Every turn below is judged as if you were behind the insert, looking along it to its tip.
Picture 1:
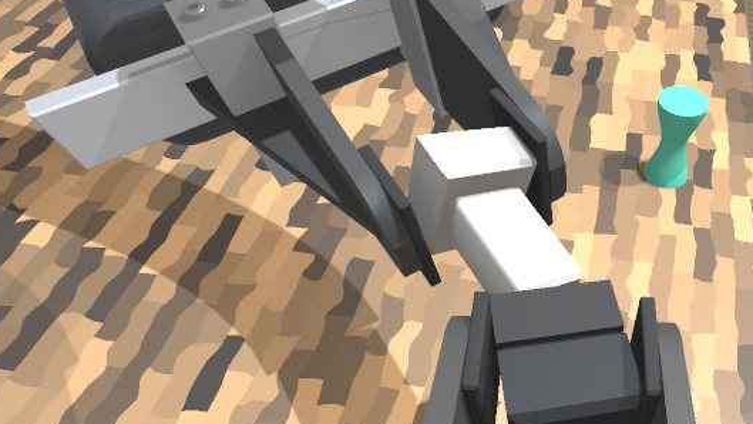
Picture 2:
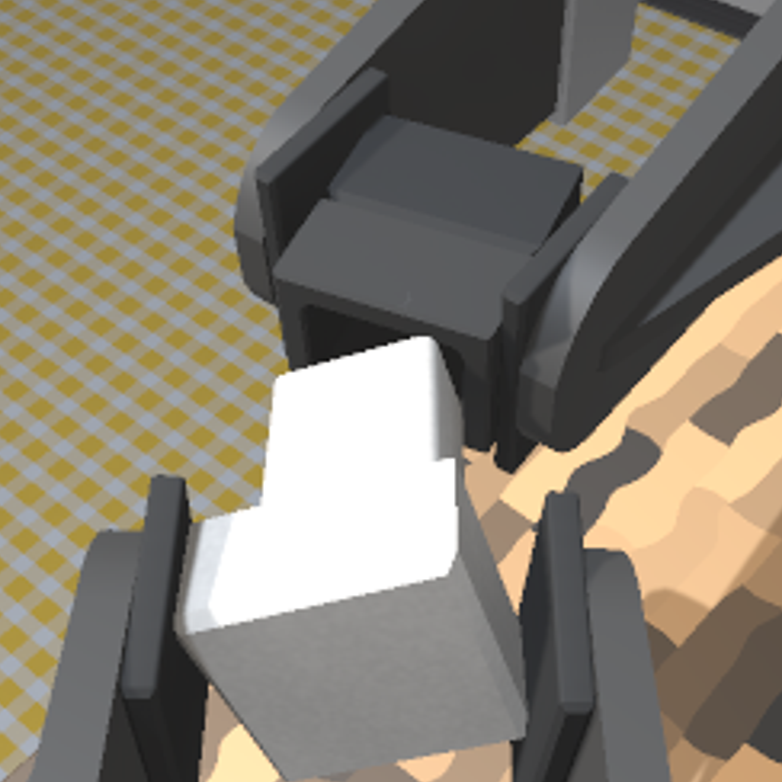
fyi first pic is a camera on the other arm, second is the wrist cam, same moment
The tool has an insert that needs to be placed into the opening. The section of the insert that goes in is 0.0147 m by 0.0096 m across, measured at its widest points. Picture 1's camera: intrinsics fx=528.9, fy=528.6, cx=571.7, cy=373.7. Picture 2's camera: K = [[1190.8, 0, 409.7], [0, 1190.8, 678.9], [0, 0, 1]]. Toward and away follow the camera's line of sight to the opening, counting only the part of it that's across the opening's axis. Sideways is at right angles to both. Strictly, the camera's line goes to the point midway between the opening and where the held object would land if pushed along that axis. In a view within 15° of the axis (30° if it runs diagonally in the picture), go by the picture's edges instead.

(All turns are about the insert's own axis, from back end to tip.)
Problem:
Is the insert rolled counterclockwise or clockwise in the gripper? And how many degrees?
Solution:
21 degrees counterclockwise
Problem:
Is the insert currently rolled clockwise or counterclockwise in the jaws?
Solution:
Counterclockwise
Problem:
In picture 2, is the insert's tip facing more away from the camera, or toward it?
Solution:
Away
